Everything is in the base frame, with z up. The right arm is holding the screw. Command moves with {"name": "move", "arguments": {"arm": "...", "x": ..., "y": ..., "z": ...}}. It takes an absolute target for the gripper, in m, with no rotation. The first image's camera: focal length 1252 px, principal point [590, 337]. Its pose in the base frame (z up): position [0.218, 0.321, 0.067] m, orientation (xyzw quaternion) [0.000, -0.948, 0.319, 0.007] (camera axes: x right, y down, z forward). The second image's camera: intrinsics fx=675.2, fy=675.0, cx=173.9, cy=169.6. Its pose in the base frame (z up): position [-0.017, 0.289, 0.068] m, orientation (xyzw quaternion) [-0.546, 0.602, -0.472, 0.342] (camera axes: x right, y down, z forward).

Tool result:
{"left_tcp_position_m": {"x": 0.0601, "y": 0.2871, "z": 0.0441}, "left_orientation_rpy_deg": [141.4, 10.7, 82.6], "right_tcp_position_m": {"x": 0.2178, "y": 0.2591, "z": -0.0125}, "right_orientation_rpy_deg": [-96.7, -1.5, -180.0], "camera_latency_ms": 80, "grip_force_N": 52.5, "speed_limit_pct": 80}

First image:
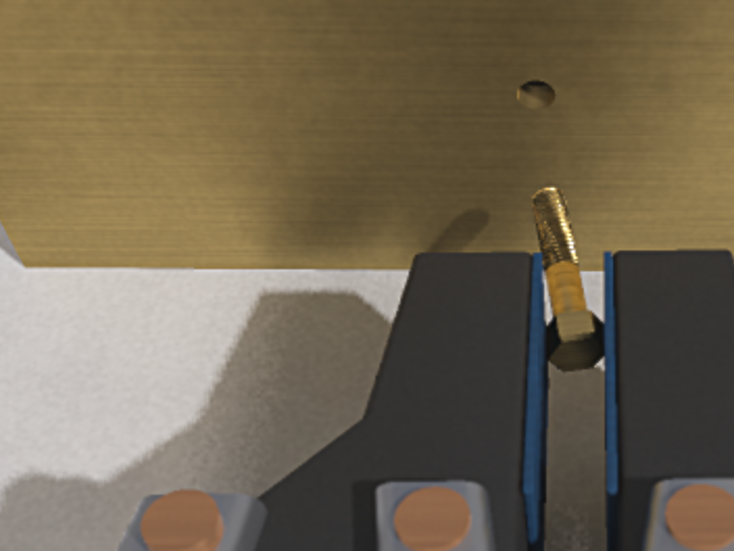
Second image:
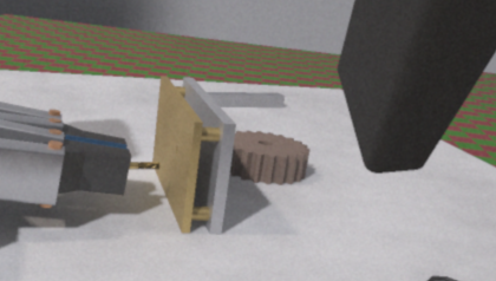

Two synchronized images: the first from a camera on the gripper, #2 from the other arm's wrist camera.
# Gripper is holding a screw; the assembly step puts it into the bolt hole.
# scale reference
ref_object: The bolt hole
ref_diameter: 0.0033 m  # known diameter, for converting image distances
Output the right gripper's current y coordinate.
0.2591 m
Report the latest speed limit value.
80%
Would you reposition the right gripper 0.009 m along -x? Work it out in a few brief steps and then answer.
Now at {"x": 0.2178, "y": 0.2591, "z": -0.0125}
Move by {"x": -0.0090, "y": 0.0000, "z": 0.0000}
x: 0.2178 - 0.0090 = 0.2088
y: 0.2591 + 0.0000 = 0.2591
z: -0.0125 + 0.0000 = -0.0125
Final answer: {"name": "move", "arguments": {"arm": "right", "x": 0.2088, "y": 0.2591, "z": -0.0125}}
